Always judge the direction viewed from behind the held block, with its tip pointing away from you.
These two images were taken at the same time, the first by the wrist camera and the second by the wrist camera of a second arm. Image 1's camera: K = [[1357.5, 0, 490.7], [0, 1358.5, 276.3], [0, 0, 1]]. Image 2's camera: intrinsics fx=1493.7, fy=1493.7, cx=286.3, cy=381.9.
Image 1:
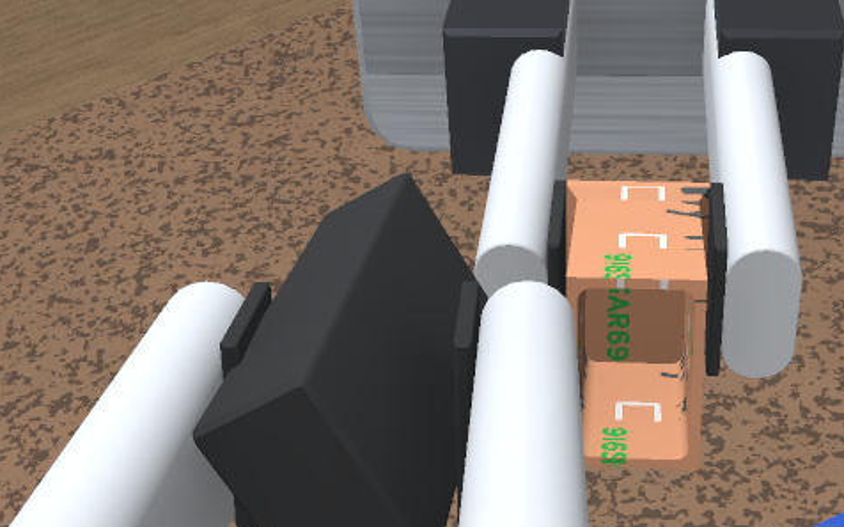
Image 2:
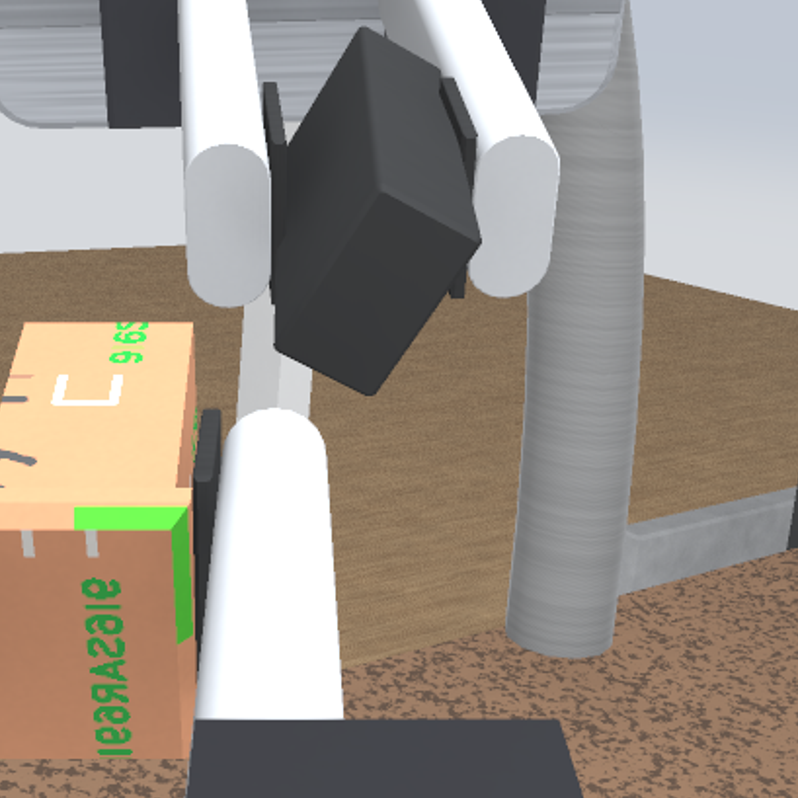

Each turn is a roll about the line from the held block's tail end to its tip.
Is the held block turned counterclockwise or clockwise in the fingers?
Counterclockwise
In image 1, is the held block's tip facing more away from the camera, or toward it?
Away
